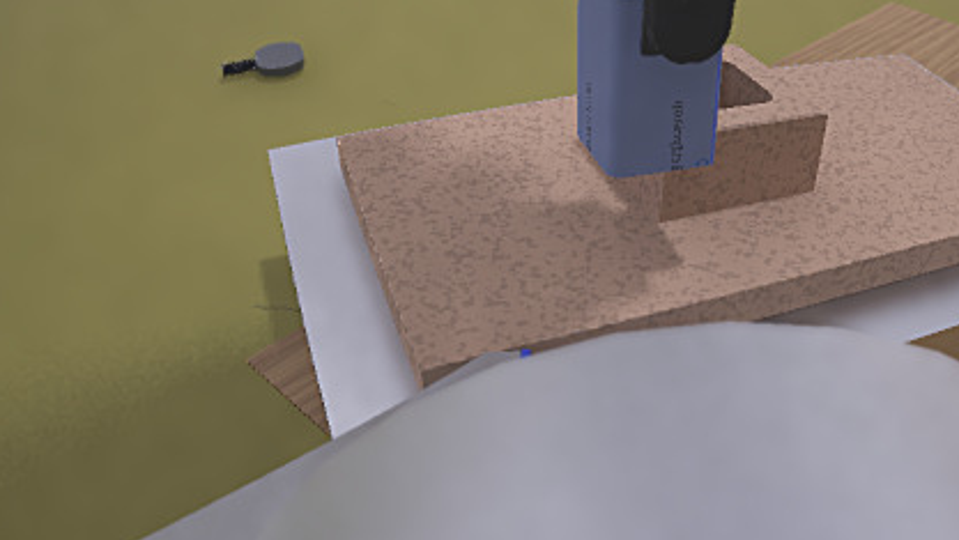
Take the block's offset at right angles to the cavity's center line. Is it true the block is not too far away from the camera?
Yes

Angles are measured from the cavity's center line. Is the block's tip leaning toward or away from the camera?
It's leaning toward the camera.

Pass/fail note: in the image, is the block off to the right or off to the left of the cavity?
Off to the left

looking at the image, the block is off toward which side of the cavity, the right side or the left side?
the left side

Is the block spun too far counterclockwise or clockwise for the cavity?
Clockwise

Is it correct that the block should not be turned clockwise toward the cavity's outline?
Yes

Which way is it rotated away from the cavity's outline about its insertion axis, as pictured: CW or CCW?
CW
